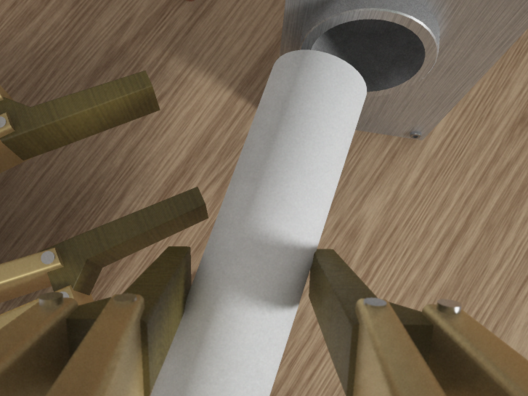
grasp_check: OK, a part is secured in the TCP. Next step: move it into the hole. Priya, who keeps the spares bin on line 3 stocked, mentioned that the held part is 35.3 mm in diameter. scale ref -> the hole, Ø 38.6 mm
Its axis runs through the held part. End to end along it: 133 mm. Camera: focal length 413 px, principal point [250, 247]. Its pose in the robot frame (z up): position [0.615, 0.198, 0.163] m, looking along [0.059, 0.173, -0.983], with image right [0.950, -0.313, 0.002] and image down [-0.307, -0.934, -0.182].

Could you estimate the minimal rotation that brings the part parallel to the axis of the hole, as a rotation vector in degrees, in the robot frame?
[0, 0, 10]

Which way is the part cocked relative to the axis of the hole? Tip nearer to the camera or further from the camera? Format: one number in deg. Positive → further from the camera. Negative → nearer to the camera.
1

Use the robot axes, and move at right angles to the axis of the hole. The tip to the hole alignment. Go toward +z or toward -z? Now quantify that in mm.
+z, 8 mm

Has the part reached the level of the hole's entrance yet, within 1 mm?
no

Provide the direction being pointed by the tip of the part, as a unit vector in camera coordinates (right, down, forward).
[0.33, -0.93, 0.17]

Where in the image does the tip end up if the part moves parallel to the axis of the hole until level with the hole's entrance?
[320, 67]

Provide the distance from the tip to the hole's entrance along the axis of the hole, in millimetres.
7 mm

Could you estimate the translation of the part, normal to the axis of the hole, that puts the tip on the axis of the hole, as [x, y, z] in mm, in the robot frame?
[12.6, -6.6, 7.7]

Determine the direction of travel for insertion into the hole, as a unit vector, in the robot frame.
[0.46, 0.89, 0.00]

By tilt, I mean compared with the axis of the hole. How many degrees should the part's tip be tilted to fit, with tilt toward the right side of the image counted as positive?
-10°

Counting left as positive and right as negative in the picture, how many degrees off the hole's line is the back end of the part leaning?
10°

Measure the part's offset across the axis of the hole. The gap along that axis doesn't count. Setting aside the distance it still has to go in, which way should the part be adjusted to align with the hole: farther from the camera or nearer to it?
Nearer

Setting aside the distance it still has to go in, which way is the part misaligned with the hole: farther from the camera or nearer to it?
Farther

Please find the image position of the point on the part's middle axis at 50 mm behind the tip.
[274, 210]

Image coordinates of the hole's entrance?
[365, 60]

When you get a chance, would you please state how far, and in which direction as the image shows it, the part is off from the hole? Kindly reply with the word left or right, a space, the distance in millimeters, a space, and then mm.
left 15 mm

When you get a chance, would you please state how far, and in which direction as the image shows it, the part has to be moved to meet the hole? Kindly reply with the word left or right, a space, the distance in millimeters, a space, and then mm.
right 15 mm

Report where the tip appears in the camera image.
[318, 84]
